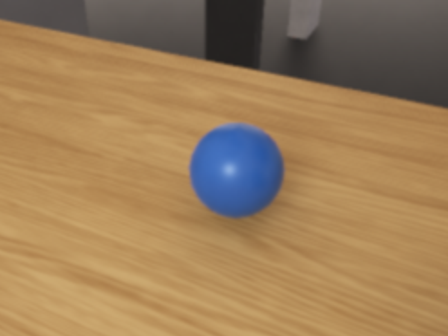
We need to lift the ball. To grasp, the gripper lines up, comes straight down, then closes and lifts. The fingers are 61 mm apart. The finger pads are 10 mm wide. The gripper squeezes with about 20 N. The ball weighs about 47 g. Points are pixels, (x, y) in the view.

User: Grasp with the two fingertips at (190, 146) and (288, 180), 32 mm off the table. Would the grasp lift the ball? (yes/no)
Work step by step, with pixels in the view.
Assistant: Way in: clear.
The fingers overlap it by 21 mm from their tips.
Width at the pads: 51 mm
Once gripped, the pads press on it about 10° from head-on.
Weight: about 47 g
Center of mass: (236, 170), 1 mm horizontally from the middle of where it's gripped
The pads can hold that.
Answer: yes
